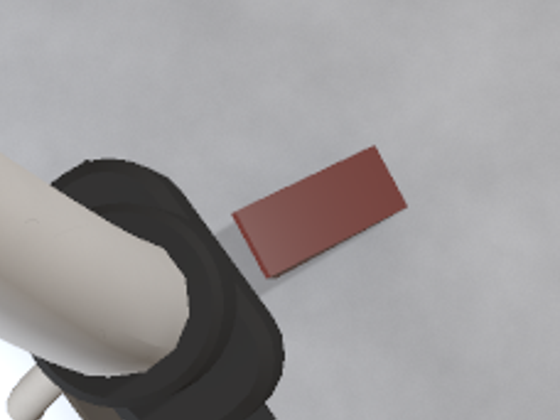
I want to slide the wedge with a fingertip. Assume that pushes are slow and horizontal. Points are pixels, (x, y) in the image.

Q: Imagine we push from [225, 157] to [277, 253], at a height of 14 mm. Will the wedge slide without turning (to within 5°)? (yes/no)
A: no
